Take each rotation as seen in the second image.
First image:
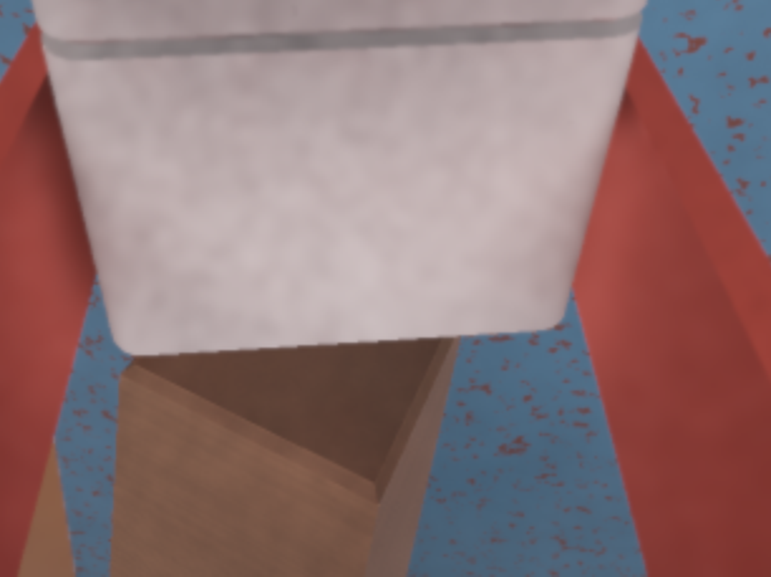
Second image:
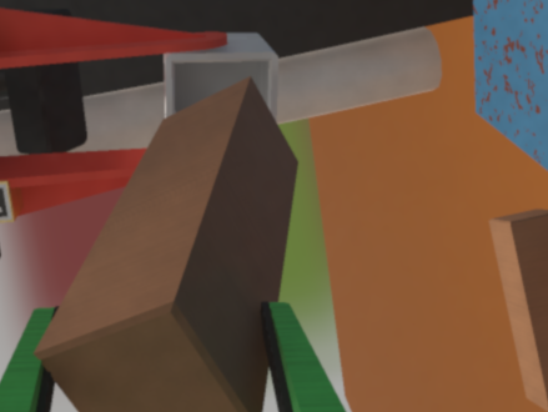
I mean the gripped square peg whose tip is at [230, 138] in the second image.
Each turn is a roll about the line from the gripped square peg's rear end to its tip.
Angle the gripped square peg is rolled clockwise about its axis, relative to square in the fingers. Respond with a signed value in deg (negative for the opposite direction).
-30

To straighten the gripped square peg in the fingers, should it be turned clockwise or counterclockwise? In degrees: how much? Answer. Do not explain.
30° clockwise
